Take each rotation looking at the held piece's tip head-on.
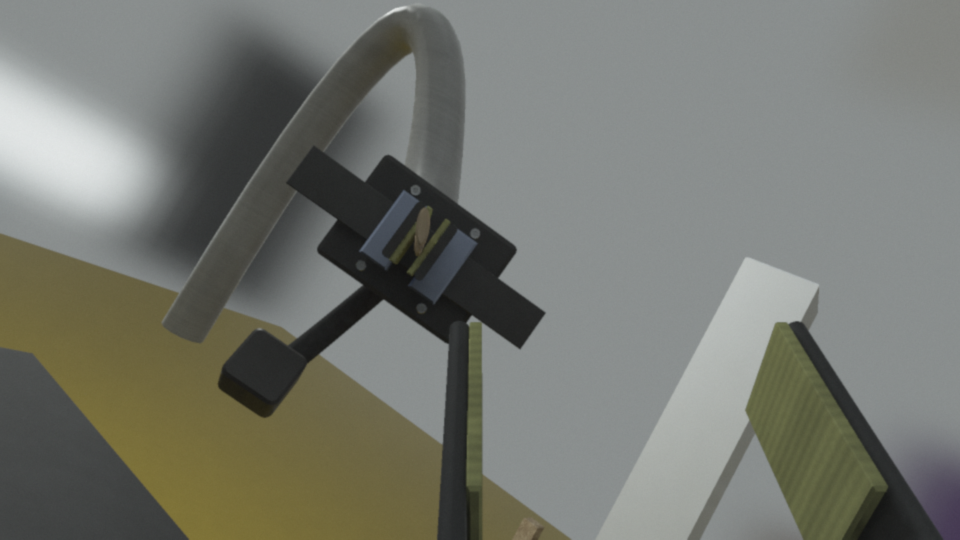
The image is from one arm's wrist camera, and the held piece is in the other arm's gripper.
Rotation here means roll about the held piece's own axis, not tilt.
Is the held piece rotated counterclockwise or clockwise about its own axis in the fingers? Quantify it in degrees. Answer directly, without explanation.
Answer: counterclockwise, 28.7°
